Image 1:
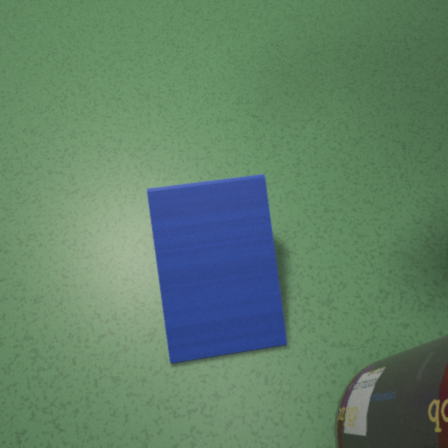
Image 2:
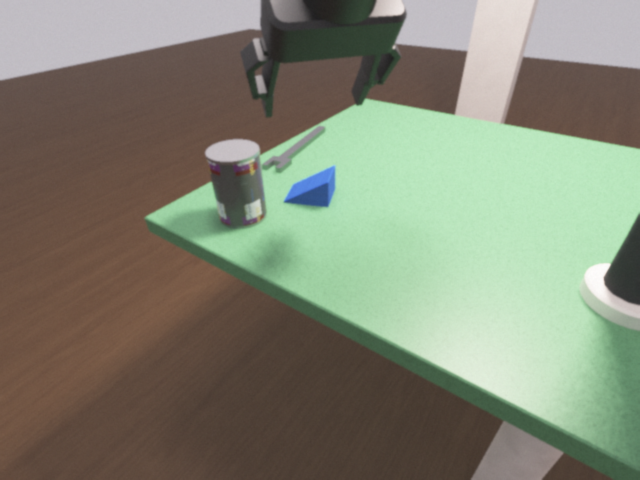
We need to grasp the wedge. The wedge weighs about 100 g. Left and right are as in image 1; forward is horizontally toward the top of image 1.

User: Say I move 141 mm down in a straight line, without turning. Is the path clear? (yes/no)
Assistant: yes
